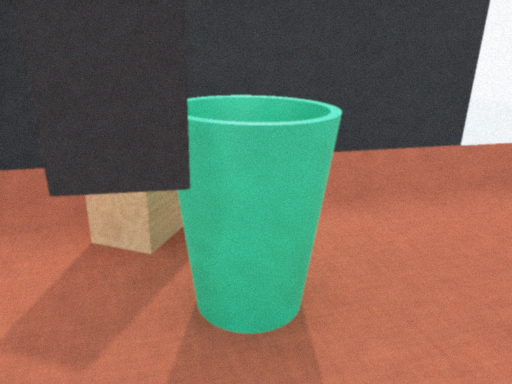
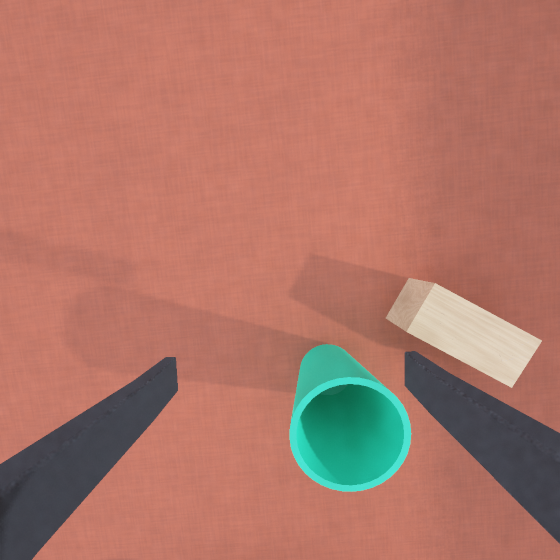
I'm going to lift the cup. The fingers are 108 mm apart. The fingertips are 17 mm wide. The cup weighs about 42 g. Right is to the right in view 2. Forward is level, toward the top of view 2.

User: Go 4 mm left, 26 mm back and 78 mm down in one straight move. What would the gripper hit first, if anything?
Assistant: The cup
